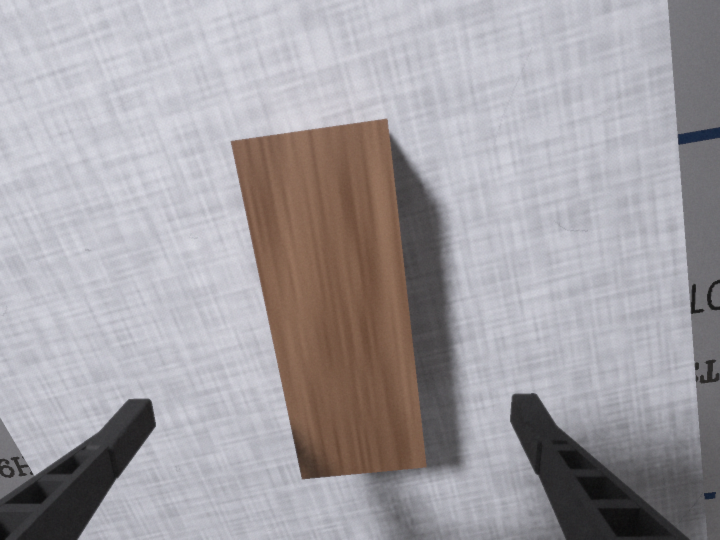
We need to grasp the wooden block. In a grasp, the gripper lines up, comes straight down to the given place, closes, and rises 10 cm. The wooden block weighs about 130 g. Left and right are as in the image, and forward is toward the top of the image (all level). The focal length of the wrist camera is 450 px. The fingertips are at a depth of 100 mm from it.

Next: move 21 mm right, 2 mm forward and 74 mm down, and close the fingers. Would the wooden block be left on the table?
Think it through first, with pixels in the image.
Open fingertips: [297, 293] and [506, 289]
Their height above the table: 12 mm
Way in: a finger hits the wooden block at [280, 336].
Answer: Yes.
